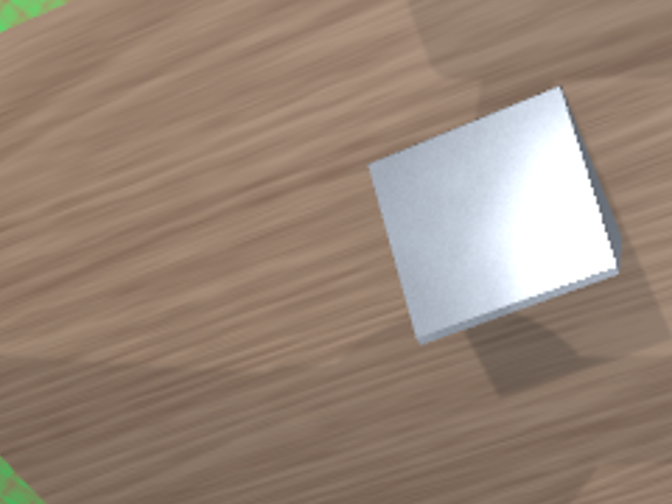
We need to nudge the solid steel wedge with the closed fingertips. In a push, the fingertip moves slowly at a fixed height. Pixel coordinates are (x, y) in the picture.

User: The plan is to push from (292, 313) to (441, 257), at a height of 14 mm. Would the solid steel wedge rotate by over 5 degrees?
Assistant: No
